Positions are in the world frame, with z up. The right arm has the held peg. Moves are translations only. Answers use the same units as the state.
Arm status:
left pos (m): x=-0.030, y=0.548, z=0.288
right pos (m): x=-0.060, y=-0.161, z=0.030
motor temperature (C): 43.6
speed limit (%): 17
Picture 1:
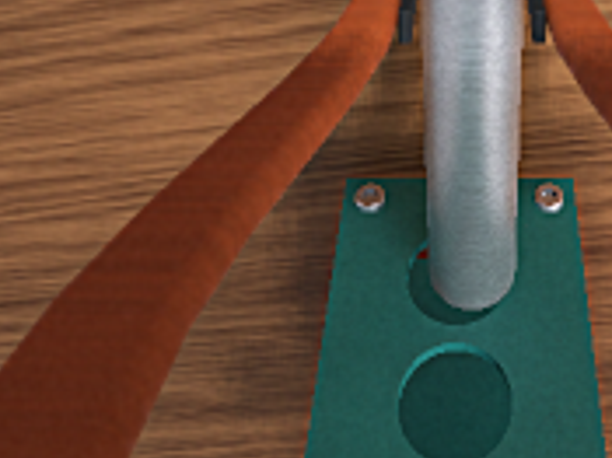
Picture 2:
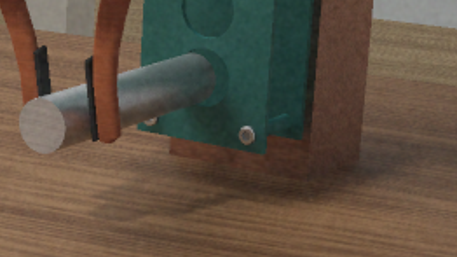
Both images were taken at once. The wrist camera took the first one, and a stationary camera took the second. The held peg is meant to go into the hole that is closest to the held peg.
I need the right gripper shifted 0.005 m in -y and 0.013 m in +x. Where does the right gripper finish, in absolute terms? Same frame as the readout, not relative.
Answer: x=-0.047, y=-0.166, z=0.030
